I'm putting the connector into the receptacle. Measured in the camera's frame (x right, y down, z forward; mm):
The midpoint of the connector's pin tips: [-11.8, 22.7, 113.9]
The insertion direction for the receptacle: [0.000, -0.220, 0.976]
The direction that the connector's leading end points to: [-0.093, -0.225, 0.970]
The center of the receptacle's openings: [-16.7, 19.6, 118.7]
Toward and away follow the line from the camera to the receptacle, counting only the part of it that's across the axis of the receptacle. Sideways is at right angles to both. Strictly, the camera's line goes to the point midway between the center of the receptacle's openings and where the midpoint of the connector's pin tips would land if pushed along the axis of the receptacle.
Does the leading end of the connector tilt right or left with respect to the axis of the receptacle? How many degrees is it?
left, 5°
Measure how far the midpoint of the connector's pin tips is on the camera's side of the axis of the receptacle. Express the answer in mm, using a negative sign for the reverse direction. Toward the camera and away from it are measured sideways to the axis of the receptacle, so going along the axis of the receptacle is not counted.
0
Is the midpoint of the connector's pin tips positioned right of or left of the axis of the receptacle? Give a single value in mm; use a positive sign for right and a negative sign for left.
5
